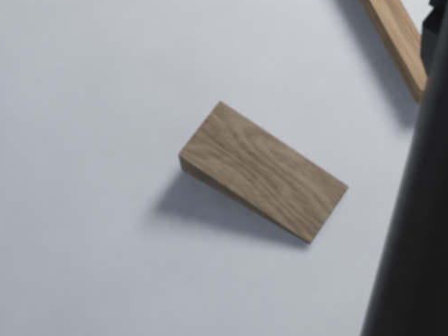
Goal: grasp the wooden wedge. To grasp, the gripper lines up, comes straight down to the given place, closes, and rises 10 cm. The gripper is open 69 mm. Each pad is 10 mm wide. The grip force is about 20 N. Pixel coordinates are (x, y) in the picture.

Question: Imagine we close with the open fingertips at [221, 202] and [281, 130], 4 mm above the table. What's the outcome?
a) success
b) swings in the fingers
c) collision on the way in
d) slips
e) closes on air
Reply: a
